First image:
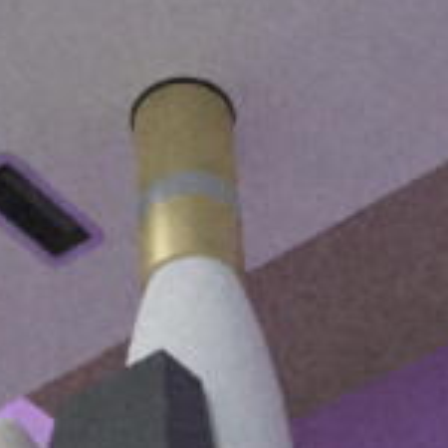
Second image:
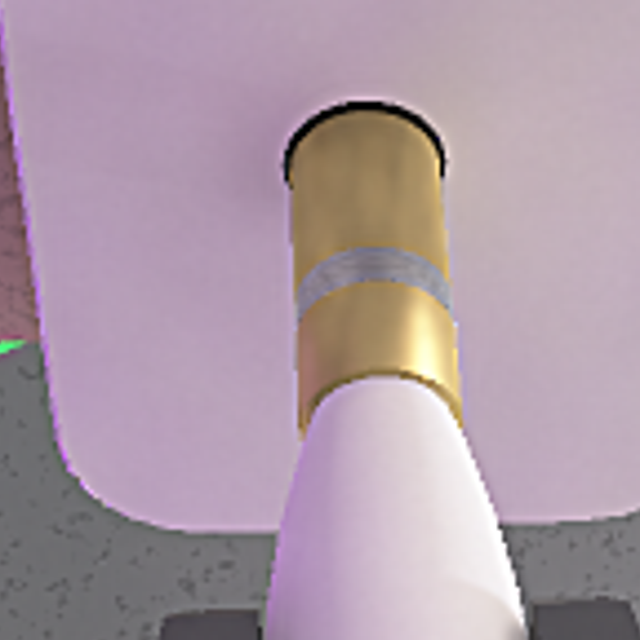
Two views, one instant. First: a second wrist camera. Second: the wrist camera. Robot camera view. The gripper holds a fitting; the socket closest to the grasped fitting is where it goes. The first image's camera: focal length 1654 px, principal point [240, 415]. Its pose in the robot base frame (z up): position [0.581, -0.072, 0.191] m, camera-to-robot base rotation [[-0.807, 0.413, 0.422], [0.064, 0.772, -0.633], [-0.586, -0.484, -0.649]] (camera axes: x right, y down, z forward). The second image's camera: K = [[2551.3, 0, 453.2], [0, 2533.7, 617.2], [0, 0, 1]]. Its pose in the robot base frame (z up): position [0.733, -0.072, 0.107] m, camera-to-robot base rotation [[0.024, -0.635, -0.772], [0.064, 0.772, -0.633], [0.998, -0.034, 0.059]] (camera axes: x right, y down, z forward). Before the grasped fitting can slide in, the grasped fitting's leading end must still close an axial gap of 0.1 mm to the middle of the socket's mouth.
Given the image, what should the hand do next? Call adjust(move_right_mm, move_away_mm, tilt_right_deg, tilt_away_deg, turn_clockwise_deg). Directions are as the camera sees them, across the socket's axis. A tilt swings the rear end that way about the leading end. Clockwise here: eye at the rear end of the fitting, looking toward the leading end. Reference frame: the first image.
adjust(0.0, 0.0, 0, 0, 0)
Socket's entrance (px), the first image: [182, 118]
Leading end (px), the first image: [182, 119]
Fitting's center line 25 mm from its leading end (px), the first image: [196, 328]
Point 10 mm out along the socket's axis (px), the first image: [187, 196]
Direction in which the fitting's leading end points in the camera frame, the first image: [-0.06, -0.77, 0.63]
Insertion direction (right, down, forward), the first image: [-0.06, -0.77, 0.63]
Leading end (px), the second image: [364, 166]
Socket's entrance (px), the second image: [364, 164]
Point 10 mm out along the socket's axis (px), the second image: [372, 283]
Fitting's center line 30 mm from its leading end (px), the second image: [389, 559]
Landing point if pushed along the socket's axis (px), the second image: [364, 164]
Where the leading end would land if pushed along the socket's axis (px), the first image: [182, 118]
